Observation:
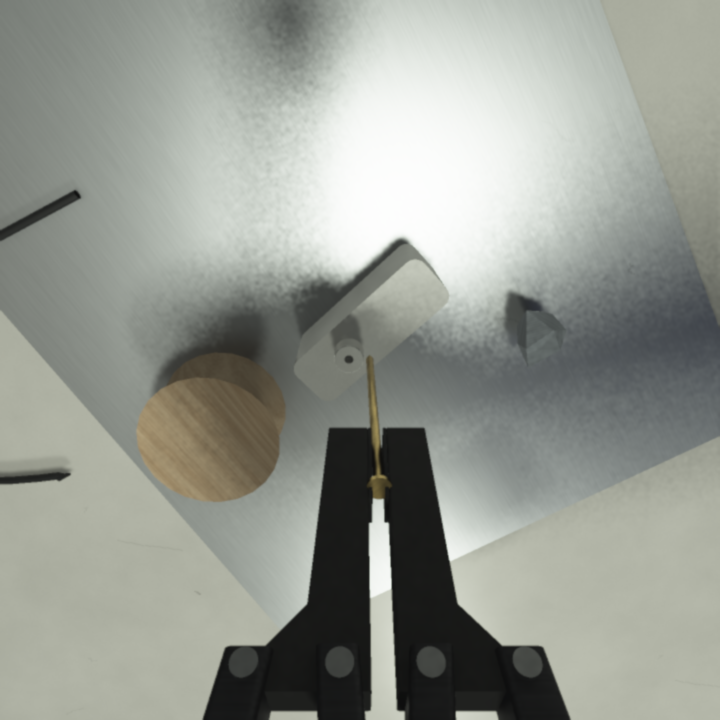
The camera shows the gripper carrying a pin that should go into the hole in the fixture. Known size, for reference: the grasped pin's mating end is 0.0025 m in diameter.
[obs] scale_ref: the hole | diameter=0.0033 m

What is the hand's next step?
Shift the pin 7.3 mm to the left and 5.6 mm away from the viewer. Then guide it straight in.

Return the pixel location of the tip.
(369, 355)

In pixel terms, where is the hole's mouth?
(348, 359)

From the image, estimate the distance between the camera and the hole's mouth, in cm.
19.9 cm

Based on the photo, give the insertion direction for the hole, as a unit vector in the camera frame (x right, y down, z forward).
[-0.01, -0.37, 0.93]

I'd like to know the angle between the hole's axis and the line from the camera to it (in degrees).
22

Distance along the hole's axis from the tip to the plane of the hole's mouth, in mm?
10.8 mm

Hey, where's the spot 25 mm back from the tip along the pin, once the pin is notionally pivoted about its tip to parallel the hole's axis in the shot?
(371, 385)

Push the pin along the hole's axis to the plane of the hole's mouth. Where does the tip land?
(368, 344)

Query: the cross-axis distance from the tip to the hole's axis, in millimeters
9.2
